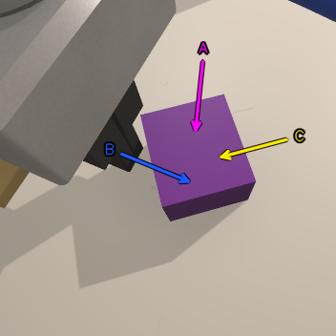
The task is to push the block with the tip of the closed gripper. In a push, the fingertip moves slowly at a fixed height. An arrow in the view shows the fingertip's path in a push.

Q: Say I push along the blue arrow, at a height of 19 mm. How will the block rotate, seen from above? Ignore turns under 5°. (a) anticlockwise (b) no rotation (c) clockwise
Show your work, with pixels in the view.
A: The push goes from [121, 154] to [188, 181].
In the view, it goes mostly right.
The center of mass is at [196, 159].
The push's line passes below the center of mass.
Pushing right, below the center of mass, turns it counterclockwise.
Answer: a
